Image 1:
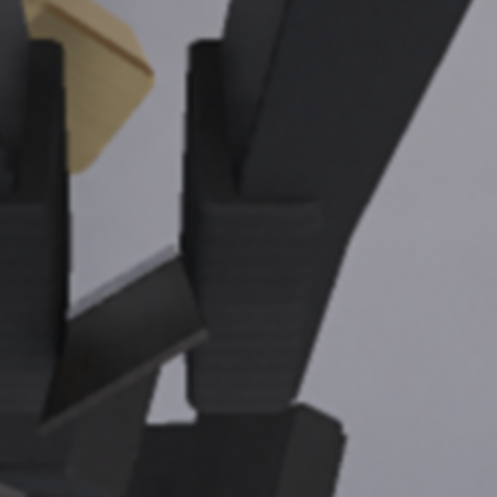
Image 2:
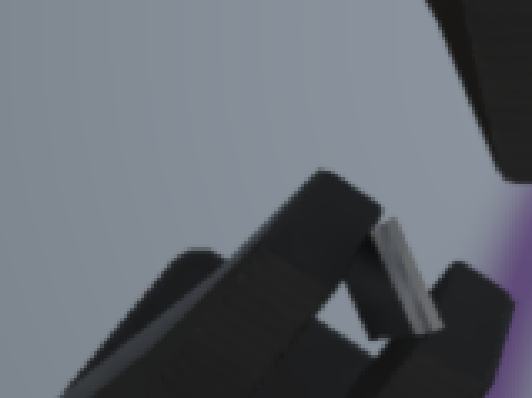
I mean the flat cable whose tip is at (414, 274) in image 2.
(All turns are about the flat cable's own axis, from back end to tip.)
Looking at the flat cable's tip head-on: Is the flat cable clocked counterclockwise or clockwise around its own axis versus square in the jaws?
clockwise
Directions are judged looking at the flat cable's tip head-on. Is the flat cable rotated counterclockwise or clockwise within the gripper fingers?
clockwise
